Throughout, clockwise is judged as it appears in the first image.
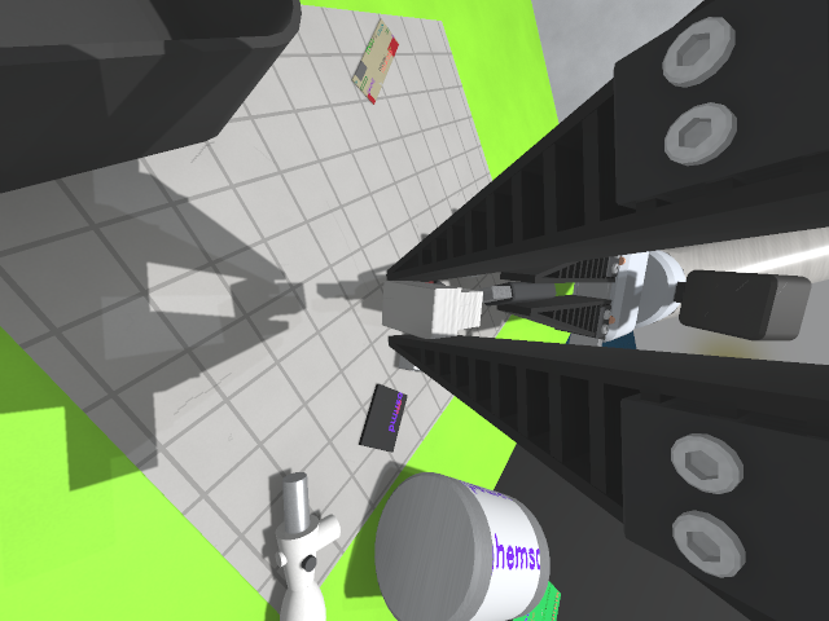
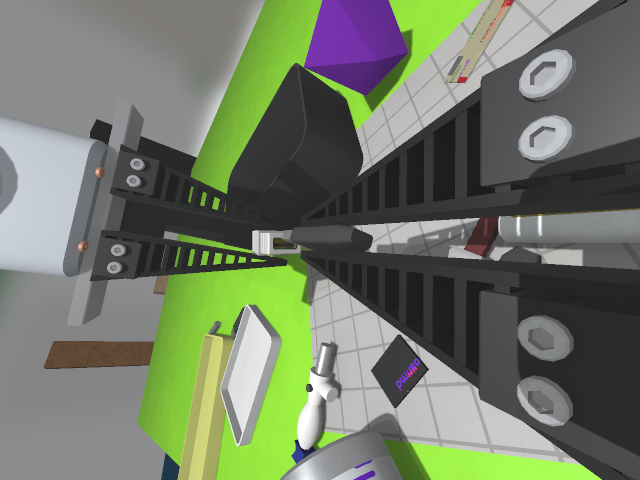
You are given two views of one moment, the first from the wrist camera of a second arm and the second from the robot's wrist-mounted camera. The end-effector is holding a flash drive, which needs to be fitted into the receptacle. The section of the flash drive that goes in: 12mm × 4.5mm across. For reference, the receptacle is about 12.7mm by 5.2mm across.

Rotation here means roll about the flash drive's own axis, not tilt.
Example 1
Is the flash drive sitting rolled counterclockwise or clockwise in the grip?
counterclockwise
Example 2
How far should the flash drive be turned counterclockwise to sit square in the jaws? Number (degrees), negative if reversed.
-18
